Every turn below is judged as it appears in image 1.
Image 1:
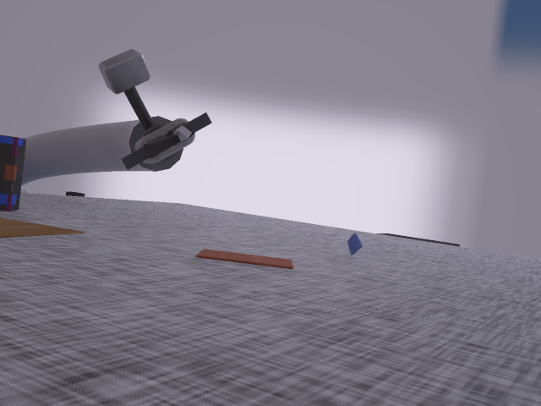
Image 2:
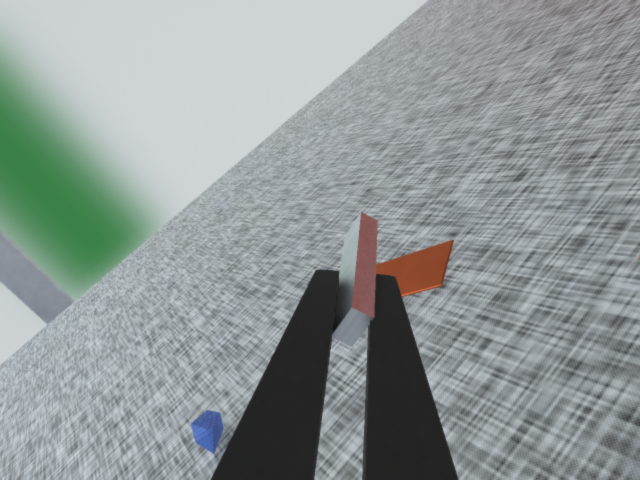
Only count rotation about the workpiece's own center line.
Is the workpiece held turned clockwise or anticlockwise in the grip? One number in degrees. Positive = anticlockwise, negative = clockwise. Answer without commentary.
25
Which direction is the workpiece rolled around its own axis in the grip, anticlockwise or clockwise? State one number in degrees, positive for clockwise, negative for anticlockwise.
-25
